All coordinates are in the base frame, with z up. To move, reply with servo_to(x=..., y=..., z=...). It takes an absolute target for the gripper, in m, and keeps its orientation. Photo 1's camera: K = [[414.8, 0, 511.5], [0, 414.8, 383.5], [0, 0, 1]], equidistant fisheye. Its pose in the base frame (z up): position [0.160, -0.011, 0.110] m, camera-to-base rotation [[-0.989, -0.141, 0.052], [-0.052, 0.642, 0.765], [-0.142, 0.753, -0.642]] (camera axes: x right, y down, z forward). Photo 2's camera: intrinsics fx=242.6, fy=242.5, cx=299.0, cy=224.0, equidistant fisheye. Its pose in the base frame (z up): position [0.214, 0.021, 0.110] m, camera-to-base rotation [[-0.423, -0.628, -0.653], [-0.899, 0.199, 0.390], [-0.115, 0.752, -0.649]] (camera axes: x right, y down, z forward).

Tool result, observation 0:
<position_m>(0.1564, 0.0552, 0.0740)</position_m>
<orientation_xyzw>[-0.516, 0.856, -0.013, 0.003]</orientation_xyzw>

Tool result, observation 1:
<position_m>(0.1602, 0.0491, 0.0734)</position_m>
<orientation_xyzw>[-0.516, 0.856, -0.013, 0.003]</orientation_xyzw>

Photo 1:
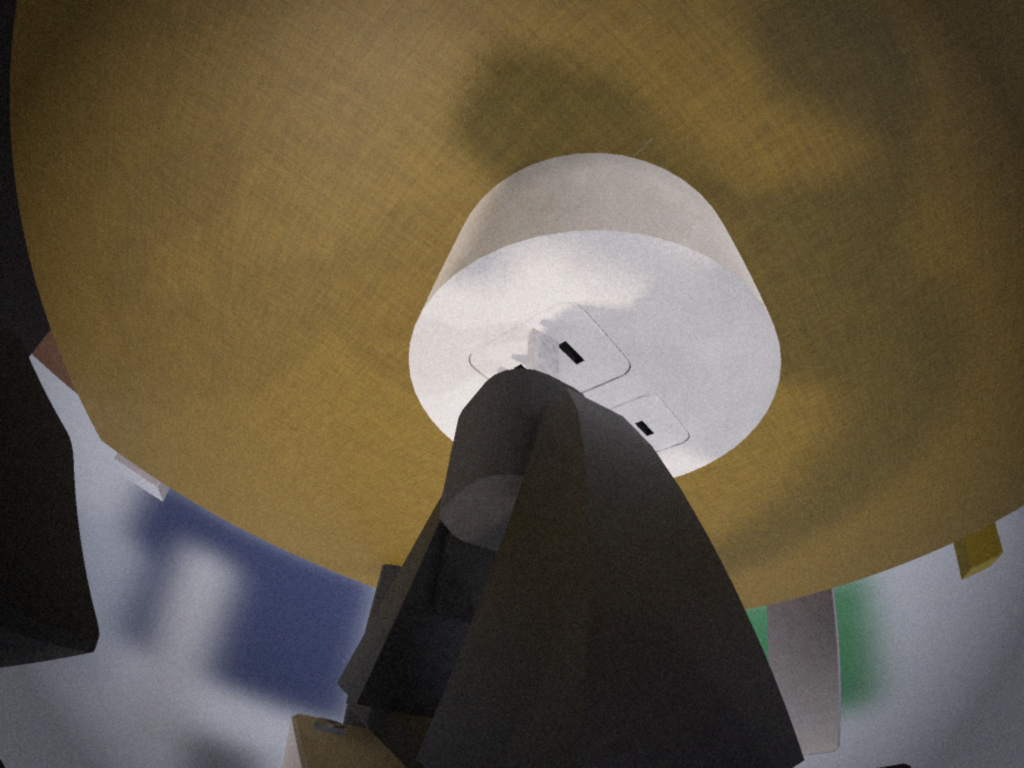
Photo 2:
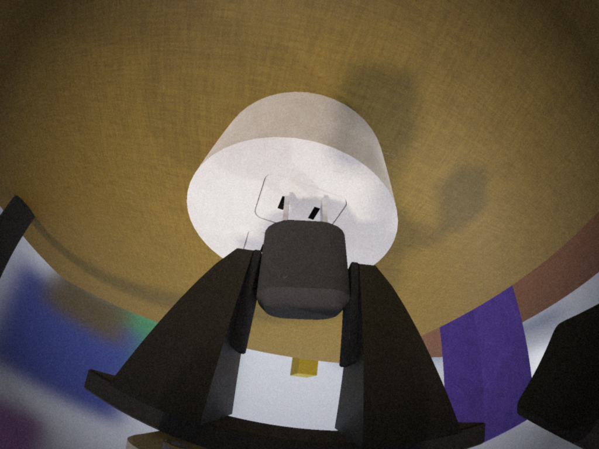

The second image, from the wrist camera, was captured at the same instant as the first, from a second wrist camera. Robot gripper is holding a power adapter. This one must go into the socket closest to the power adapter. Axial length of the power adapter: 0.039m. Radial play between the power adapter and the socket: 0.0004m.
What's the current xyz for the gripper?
(0.1602, 0.0491, 0.0734)
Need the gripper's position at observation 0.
(0.1564, 0.0552, 0.0740)
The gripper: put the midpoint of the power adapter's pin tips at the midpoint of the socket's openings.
servo_to(x=0.1553, y=0.0544, z=0.0701)
